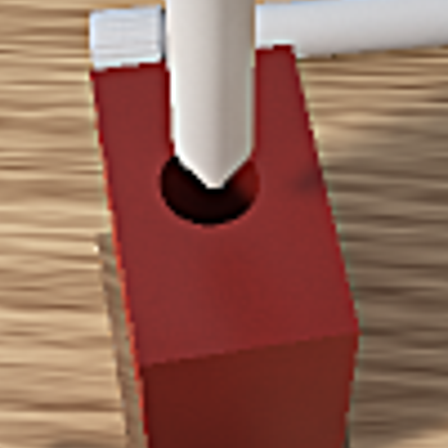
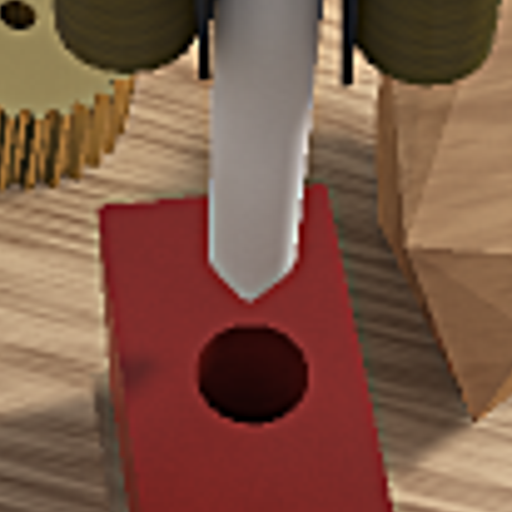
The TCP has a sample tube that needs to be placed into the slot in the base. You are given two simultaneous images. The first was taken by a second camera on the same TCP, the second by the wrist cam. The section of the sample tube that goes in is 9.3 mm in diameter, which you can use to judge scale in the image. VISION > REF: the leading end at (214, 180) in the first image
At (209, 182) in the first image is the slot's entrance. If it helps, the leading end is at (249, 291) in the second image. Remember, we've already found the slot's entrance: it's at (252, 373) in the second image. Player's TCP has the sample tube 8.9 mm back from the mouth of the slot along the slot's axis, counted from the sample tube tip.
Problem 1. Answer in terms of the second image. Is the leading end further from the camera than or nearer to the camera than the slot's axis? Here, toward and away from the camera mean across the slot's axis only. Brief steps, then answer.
The second image: leading end at (249, 291), slot at (252, 373)
The first image: leading end at (214, 180), slot at (209, 182)
Let g be the gap along the axis, d the offset away from the second image's camera, and s the offset to the right in the second image
s ≈ -1.0 mm
In the second image it looks 9.0 mm out along the axis: 0.48 g + 0.88 d = 9.0
In the first image it looks 0.2 mm out along the axis: 0.55 g - 0.83 d + 0.07 s = 0.2
Solving: g = 8.7 mm, d = 5.5 mm
=> further

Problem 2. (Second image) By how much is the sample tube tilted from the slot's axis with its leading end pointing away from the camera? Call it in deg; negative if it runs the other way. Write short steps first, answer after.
If it were straight, the sample tube would be seen about 31° from end-on
It's seen about 31° from end-on
Its tail end leans 31 - 31 = 0°
=> 0

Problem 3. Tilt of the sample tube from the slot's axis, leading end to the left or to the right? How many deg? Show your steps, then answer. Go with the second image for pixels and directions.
Leading end at (249, 291)
30 mm back along its center line: (260, 126)
If it were straight, that would be at (260, 126)
The difference has a component of 0.0 px to the right
At about 10.59 px/mm, that's 0.0 / 10.59 = 0.0 mm
Its tail end leans asin(0.0 / 30) = 0° that way
=> 0°
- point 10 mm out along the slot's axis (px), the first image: (208, 137)
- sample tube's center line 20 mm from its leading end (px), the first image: (211, 81)
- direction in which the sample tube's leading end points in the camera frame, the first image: [-0.04, 0.45, 0.89]
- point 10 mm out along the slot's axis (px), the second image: (255, 329)
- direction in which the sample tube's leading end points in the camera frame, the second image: [-0.12, 0.41, 0.91]
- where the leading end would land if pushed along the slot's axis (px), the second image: (246, 331)
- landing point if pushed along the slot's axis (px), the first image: (215, 219)

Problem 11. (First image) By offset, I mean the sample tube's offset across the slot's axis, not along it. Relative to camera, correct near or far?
Far

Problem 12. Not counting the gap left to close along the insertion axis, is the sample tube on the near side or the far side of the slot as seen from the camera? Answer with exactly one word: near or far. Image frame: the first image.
near

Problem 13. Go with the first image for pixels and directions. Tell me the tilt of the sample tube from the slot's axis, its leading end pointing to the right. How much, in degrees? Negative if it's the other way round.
0

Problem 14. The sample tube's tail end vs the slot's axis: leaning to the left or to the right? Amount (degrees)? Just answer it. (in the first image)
0°
